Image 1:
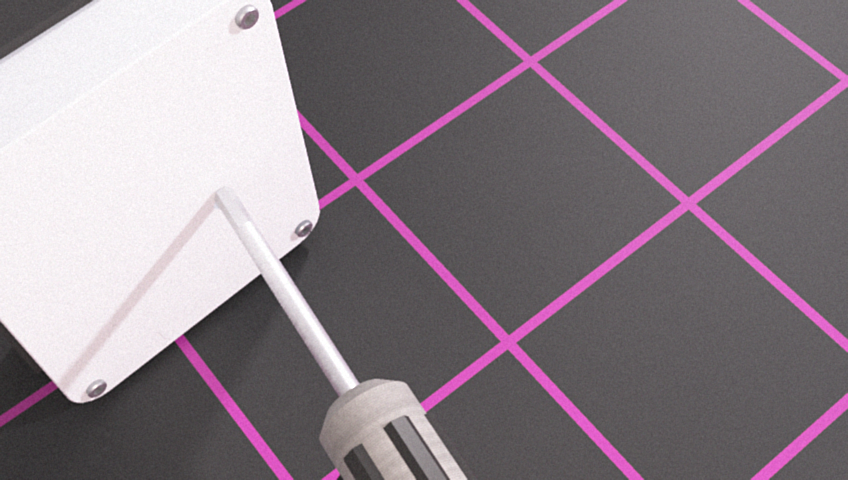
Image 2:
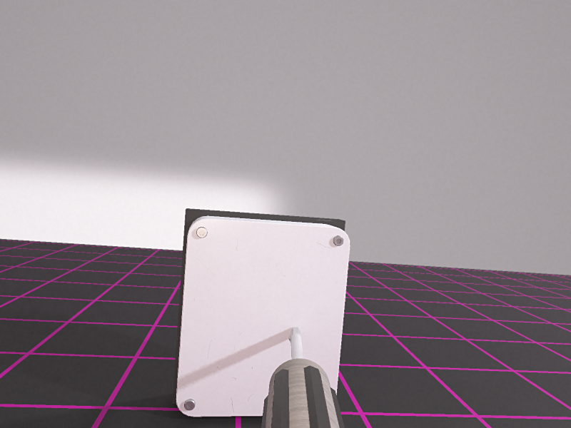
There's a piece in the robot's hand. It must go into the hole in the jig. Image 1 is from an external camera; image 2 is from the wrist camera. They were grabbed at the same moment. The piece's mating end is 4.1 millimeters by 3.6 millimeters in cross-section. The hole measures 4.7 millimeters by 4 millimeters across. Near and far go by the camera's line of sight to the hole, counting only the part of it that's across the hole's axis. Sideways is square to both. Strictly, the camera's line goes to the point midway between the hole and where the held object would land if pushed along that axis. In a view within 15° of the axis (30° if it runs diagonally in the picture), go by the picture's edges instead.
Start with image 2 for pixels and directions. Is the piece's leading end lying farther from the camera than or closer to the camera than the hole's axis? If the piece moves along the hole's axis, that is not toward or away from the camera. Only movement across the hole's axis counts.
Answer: closer
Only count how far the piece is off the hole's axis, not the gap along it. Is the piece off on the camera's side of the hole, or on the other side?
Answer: the camera's side
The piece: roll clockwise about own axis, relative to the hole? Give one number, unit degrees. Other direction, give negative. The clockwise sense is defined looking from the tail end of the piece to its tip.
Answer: -5
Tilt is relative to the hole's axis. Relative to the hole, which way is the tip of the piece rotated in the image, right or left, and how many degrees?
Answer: Right, 8 degrees
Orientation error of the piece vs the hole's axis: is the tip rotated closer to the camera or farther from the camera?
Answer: farther
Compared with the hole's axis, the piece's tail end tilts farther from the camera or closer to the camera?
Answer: closer
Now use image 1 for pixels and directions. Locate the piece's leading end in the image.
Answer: (222, 192)
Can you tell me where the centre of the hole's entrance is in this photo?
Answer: (222, 201)
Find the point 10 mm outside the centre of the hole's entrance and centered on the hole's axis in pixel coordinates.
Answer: (254, 232)
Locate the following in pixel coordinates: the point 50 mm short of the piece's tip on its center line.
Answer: (351, 394)
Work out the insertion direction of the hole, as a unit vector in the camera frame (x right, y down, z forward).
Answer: [-0.67, -0.63, 0.39]
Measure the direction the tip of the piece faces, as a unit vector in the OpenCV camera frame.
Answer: [-0.53, -0.72, 0.45]
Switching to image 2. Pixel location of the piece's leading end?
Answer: (295, 331)
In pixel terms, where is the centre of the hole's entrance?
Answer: (293, 338)
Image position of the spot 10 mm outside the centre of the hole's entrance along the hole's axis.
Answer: (298, 346)
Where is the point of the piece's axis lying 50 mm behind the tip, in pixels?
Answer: (299, 382)
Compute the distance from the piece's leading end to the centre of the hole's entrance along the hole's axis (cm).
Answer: 0.0 cm
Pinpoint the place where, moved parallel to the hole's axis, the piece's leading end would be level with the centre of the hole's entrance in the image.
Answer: (295, 330)
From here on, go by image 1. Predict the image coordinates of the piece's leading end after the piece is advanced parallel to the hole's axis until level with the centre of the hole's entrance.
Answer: (221, 191)
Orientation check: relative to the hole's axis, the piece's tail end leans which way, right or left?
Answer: left
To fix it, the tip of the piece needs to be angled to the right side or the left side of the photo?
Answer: It needs to be angled to the left side.
